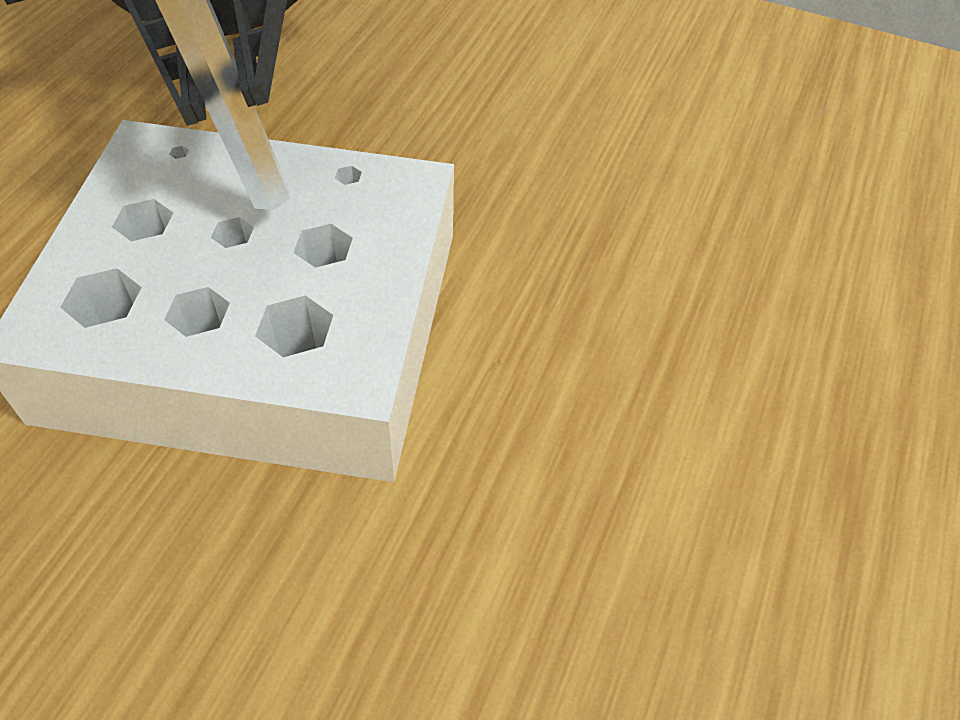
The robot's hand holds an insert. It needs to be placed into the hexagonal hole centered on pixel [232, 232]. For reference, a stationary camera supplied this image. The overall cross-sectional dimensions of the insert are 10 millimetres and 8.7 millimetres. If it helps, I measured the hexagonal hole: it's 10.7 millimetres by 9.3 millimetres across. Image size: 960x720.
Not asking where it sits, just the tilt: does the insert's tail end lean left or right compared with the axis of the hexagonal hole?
Left

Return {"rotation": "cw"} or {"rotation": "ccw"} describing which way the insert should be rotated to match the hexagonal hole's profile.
{"rotation": "cw"}

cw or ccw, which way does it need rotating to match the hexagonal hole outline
cw

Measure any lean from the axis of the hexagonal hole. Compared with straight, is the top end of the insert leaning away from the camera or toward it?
Away

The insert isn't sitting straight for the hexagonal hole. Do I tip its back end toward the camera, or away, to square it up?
Toward

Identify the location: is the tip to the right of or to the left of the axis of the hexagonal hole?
Right

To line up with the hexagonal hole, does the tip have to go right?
No
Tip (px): [271, 196]
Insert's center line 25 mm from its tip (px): [232, 109]
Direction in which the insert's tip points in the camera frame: [0.14, 0.60, 0.79]

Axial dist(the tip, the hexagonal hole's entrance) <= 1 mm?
No
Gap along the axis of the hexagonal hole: 11 mm
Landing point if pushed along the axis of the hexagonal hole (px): [278, 228]
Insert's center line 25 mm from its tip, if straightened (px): [252, 110]
